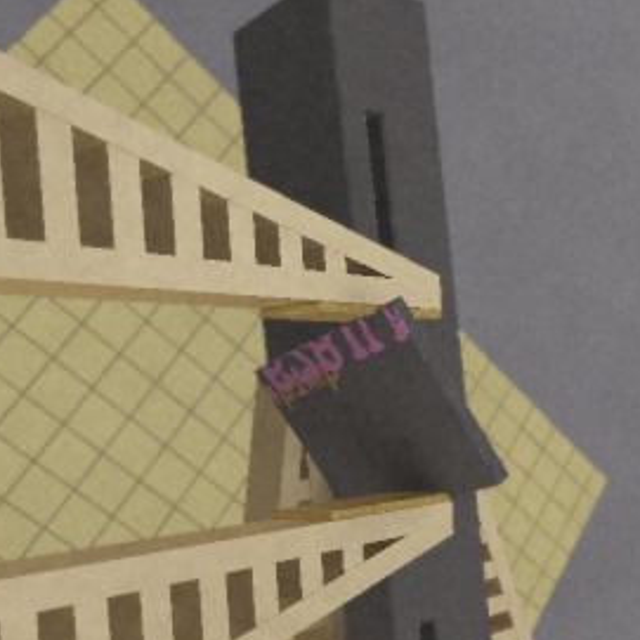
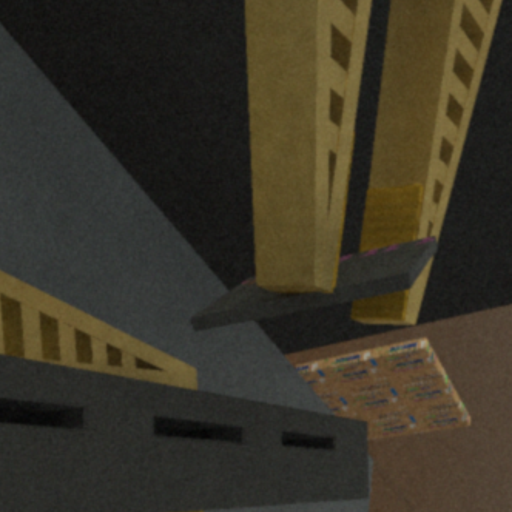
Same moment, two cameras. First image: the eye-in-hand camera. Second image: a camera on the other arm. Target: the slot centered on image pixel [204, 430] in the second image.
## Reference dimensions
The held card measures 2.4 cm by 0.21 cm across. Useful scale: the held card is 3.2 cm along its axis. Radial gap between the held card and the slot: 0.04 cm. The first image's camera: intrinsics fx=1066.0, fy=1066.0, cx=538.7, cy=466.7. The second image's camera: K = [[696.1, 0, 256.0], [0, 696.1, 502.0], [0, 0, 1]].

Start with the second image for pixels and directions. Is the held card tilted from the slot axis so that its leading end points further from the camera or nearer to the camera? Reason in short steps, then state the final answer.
If it were straight, the held card would be seen about 58° from end-on
It's seen about 64° from end-on
Its back end leans 64 - 58 = 6° further from the camera, so its leading end points nearer to the camera
Answer: nearer
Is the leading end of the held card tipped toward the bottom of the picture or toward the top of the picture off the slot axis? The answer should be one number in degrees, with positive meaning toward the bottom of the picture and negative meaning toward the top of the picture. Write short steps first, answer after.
Leading end at (223, 302)
30 mm back along its center line: (410, 262)
If it were straight, that would be at (405, 270)
The difference has a component of 9.4 px toward the top of the picture
At about 7.51 px/mm, that's 9.4 / 7.51 = 1.3 mm
Its back end leans asin(1.3 / 30) = 2° that way, so its leading end points toward the bottom of the picture
Answer: +2
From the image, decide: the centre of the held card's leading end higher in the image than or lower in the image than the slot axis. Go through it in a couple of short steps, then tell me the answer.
Leading end at (223, 302), slot at (204, 430)
Gap along the axis ≈ 3.3 mm
Pushed straight in, it lands at (205, 306)
Its miss has a component of 123.1 px toward the top of the picture
Scale that way ≈ 6.32 px/mm
Offset = 123.1 / 6.32 = 19.5 mm
Answer: higher
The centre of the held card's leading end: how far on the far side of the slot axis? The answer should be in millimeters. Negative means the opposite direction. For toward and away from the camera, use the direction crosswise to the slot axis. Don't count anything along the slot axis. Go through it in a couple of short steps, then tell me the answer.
The second image: leading end at (223, 302), slot at (204, 430)
The first image: leading end at (308, 444), slot at (409, 447)
Let g be the gap along the axis, d the offset away from the second image's camera, and s the offset downward in the second image
s ≈ -19.5 mm
In the second image it looks 4.4 mm out along the axis: 0.82 g + 0.57 d + 0.06 s = 4.4
In the first image it looks -2.5 mm across the axis (down is positive): -0.99 d - 0.13 s = -2.5
Solving: g = 3.3 mm, d = 5.1 mm
Answer: +5.1
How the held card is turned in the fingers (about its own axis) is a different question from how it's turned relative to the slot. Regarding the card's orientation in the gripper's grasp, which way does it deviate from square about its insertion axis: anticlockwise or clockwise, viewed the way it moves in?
Anticlockwise
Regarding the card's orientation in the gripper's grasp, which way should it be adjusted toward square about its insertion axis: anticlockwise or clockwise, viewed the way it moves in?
Clockwise
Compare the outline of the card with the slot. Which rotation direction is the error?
Counterclockwise
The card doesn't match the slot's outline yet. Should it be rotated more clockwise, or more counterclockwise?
It should be rotated more clockwise.
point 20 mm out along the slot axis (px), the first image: (502, 432)
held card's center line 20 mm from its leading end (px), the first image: (392, 413)
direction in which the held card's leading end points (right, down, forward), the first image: [-0.66, 0.17, 0.73]
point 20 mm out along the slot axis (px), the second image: (316, 422)
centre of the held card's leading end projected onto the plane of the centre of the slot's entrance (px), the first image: (295, 446)
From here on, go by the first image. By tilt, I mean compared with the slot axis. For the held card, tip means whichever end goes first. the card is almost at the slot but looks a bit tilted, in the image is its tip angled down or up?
its tip is angled down.
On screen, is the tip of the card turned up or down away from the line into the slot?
down
